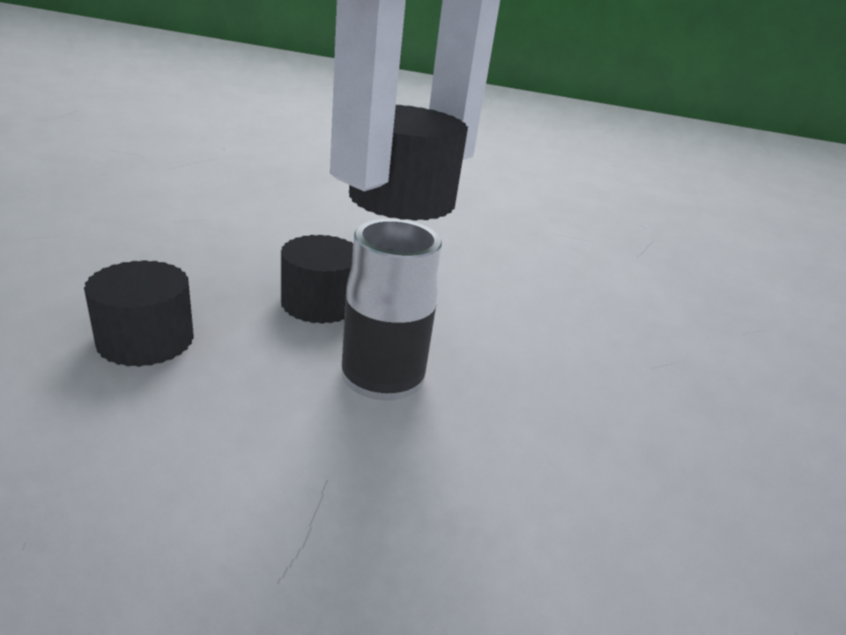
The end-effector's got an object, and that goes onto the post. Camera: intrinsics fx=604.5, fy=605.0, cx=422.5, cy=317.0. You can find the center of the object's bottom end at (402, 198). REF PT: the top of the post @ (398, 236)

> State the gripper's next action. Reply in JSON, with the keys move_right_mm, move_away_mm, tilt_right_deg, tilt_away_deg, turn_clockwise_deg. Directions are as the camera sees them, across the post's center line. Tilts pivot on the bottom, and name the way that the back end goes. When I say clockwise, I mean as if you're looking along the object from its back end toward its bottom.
{"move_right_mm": 0.2, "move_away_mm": 0.1, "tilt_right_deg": 0, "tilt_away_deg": 0, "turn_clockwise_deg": 0}
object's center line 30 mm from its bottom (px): (411, 121)
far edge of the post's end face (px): (400, 219)
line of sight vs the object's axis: 69°
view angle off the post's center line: 65°
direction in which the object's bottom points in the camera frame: [-0.13, 0.84, 0.53]
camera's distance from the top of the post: 24.9 cm
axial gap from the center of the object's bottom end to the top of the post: 16 mm
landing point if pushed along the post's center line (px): (398, 236)
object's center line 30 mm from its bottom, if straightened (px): (411, 121)
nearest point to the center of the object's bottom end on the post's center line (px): (402, 198)
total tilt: 0°
